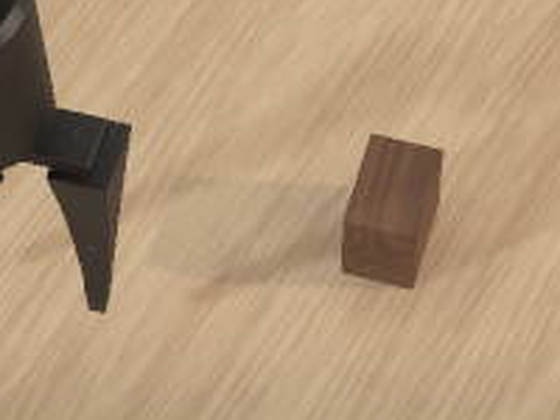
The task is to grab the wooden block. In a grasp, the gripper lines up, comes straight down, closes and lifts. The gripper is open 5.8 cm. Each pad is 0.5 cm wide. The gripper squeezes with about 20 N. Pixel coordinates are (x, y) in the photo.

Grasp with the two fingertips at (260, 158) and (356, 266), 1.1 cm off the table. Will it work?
No.
